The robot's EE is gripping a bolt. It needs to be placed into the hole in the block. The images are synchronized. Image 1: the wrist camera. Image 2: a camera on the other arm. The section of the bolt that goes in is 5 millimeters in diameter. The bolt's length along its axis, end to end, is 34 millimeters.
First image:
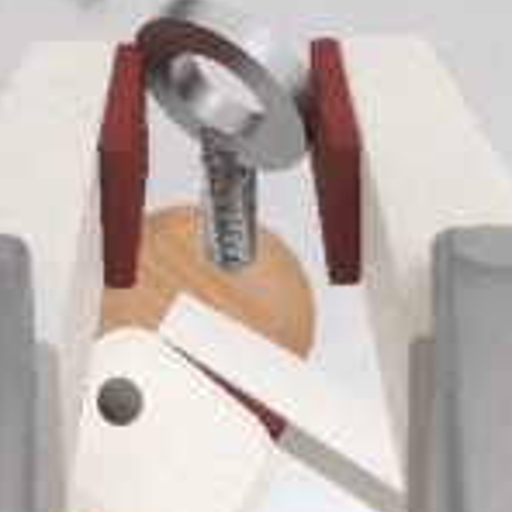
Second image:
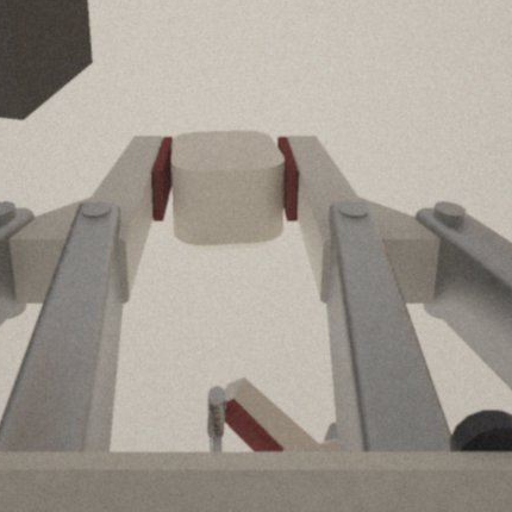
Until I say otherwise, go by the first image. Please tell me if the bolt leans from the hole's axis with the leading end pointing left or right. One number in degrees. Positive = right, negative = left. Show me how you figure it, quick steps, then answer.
Leading end at (231,252)
30 mm back along its center line: (226,53)
If it were straight, that would be at (340,127)
The difference has a component of 104.1 px left
At about 12.41 px/mm, that's 104.1 / 12.41 = 8.4 mm
Its tail end leans asin(8.4 / 30) = 16° that way, so its leading end points right
So: 16
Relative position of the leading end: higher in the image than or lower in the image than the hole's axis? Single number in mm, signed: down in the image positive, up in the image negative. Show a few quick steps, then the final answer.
Leading end at (231,252), hole at (120,400)
Gap along the axis ≈ 54.5 mm
Pushed straight in, it lands at (111,390)
Its miss has a component of 9.4 px up in the image
Scale that way ≈ 8.29 px/mm
Offset = 9.4 / 8.29 = 1.1 mm
So: -1.1
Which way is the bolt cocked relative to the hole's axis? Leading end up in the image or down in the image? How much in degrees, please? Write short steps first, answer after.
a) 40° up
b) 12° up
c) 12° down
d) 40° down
Leading end at (231,252)
30 mm back along its center line: (226,53)
If it were straight, that would be at (340,127)
The difference has a component of 72.4 px up in the image
At about 11.8 px/mm, that's 72.4 / 11.8 = 6.1 mm
Its tail end leans asin(6.1 / 30) = 12° that way, so its leading end points down in the image
So: c
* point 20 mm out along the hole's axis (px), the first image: (158,359)
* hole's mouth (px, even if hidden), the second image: (216,210)
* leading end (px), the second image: (217,394)
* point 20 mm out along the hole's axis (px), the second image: (217,283)
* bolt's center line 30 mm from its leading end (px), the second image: (215,447)
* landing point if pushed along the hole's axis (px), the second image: (215,207)
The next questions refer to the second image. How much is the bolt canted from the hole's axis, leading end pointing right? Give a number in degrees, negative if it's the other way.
1
